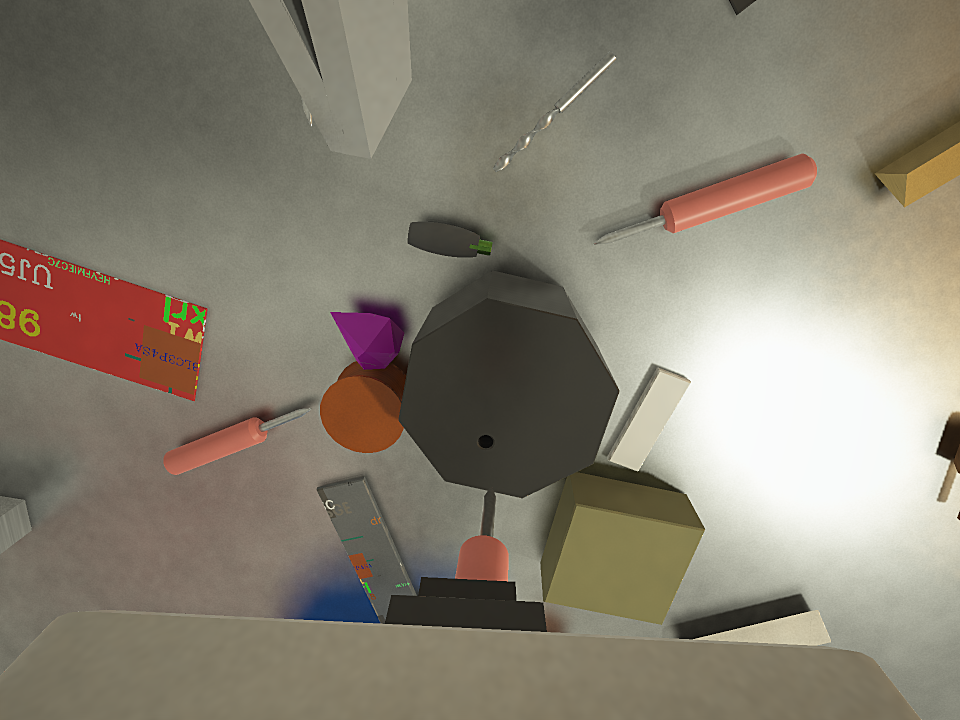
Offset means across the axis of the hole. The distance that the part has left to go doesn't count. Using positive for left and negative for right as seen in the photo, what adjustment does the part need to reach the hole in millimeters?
+2.9 mm

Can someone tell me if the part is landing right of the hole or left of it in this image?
It's landing right of it.

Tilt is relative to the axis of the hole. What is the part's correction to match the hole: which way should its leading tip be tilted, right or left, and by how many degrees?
Left, 2 degrees

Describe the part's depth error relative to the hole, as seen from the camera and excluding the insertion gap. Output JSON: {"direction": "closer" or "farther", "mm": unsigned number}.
{"direction": "closer", "mm": 2.6}

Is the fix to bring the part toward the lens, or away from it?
Away from the lens, 2.6 mm.

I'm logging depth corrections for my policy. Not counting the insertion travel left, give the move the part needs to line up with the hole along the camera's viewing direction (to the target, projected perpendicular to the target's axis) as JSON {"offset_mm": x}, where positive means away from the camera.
{"offset_mm": 2.6}
